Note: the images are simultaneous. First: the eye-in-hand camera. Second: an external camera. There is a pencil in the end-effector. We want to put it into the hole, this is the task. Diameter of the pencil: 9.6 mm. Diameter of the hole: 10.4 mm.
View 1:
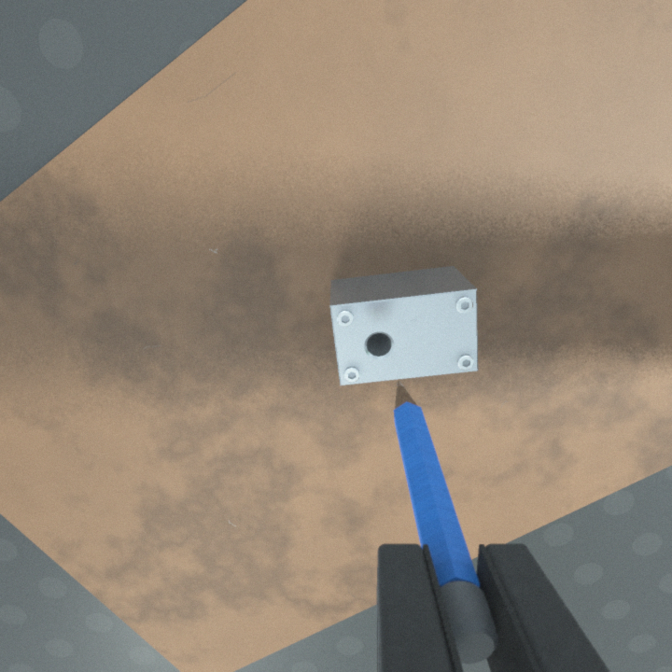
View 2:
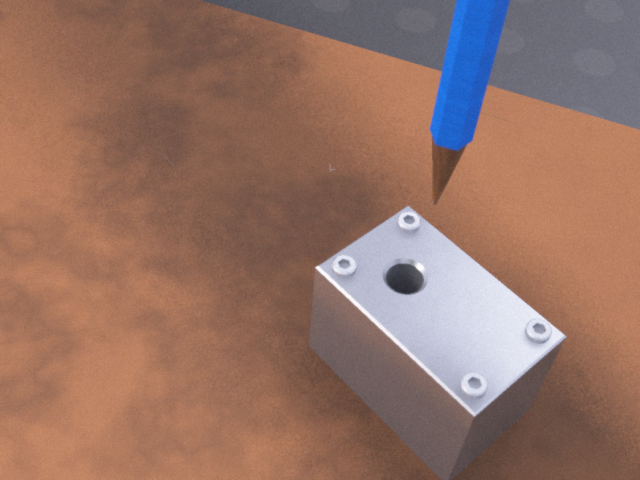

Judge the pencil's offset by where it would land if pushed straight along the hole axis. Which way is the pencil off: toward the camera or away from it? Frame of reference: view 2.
Toward the camera, 2.4 mm.
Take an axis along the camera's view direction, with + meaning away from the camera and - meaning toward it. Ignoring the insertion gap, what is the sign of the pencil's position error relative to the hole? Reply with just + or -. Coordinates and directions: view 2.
-
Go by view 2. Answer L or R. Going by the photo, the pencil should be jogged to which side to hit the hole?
L
